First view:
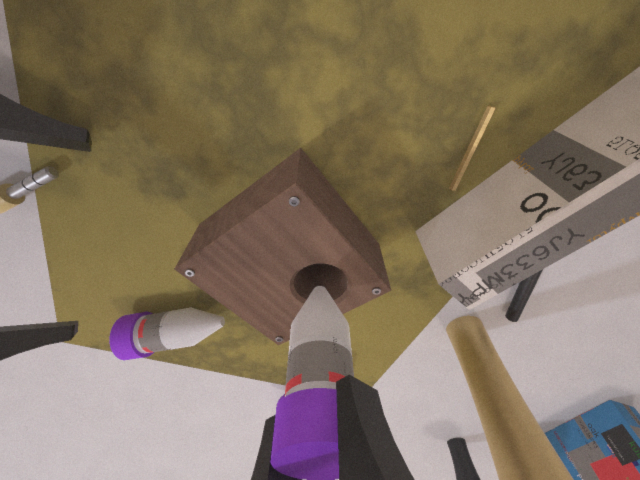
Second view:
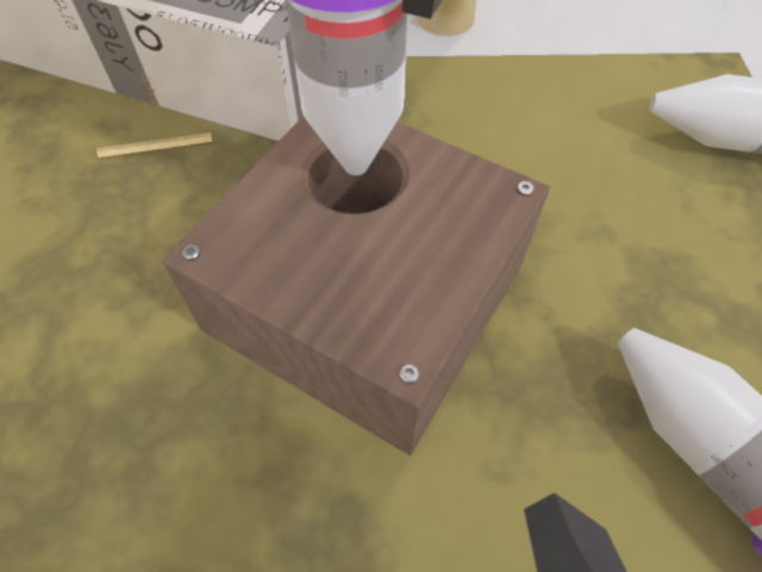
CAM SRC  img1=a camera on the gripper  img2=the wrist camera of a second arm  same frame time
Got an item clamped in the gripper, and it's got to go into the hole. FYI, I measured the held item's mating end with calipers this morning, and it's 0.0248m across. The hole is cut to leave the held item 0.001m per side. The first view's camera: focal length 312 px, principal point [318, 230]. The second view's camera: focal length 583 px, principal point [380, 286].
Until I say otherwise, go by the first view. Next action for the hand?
It's lined up and straight, so slide it straight in.
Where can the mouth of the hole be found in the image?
[320, 286]
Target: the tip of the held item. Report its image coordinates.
[319, 290]
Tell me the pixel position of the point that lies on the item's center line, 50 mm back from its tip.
[320, 394]
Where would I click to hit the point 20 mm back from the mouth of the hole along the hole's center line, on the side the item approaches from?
[320, 319]
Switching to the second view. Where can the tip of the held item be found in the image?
[356, 166]
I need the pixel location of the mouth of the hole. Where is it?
[355, 172]
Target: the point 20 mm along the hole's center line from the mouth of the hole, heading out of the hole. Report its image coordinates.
[352, 116]
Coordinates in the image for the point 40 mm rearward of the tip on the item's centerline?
[349, 38]
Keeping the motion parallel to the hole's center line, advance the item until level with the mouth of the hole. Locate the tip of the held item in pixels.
[356, 172]
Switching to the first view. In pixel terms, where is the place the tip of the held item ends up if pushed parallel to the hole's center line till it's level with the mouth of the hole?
[319, 286]
